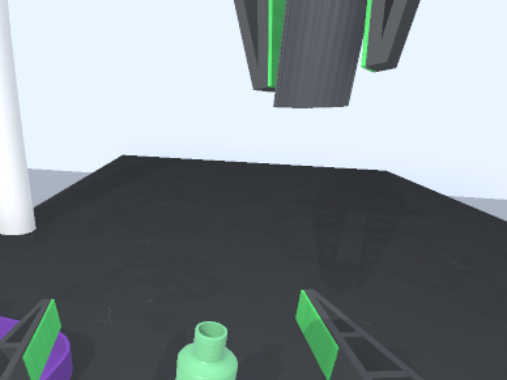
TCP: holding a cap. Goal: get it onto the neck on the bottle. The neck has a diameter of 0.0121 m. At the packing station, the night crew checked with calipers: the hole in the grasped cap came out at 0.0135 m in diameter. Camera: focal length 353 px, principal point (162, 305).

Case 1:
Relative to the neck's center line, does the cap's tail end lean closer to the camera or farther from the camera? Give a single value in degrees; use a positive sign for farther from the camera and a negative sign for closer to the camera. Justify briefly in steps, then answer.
Lower end at (309, 106)
20 mm back along its center line: (326, 4)
If it were straight, that would be at (331, 5)
The difference has a component of 0.7 px closer to the camera
At about 1.16 px/mm, that's 0.7 / 1.16 = 0.6 mm
Its tail end leans asin(0.6 / 20) = 2° that way, so its lower end points farther from the camera
So: -2
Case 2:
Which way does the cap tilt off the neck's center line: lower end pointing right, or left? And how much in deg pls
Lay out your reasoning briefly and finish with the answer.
Lower end at (309, 106)
20 mm back along its center line: (326, 4)
If it were straight, that would be at (331, 5)
The difference has a component of 5.4 px left
At about 4.69 px/mm, that's 5.4 / 4.69 = 1.2 mm
Its tail end leans asin(1.2 / 20) = 3° that way, so its lower end points right
So: right, 3°
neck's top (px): (211, 329)
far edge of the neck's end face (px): (213, 321)
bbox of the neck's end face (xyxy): [195, 321, 227, 339]
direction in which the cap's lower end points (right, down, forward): [0.03, 0.85, 0.52]
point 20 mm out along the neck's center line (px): (217, 282)
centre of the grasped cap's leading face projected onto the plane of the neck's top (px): (258, 340)
